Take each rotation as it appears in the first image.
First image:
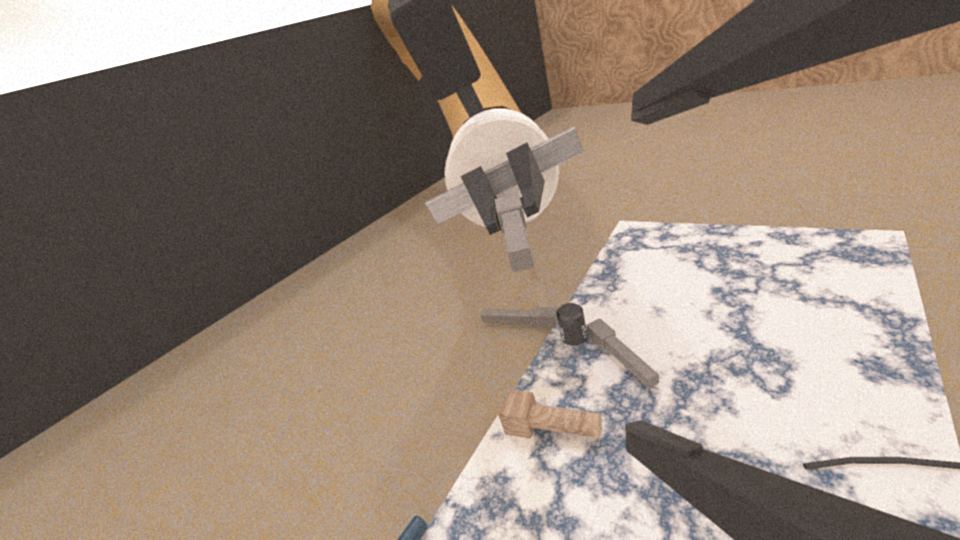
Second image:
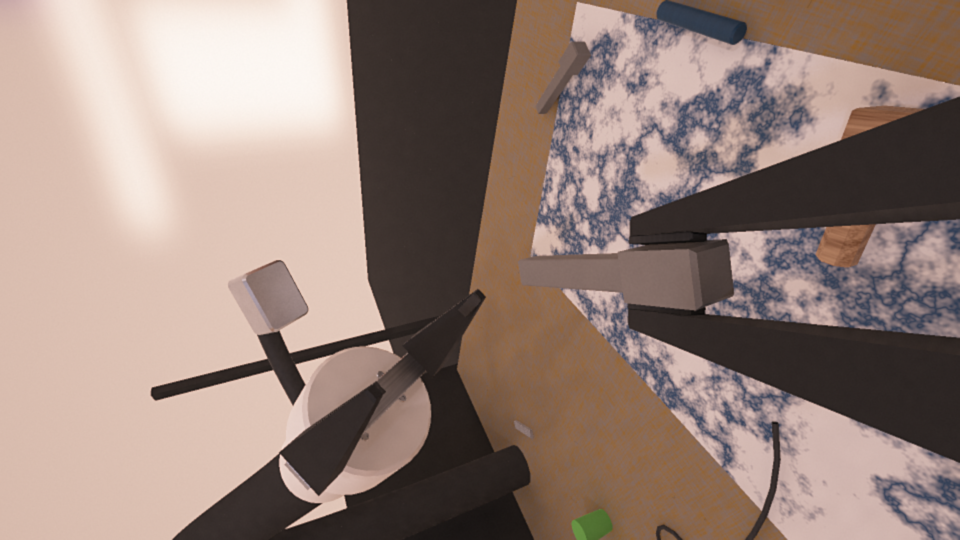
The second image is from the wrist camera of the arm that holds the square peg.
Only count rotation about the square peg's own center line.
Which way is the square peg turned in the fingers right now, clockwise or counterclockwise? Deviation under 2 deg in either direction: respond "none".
Clockwise
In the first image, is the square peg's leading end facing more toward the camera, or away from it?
Toward
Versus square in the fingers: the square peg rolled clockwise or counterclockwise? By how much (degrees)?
12 deg clockwise
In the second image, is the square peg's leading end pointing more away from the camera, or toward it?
Away
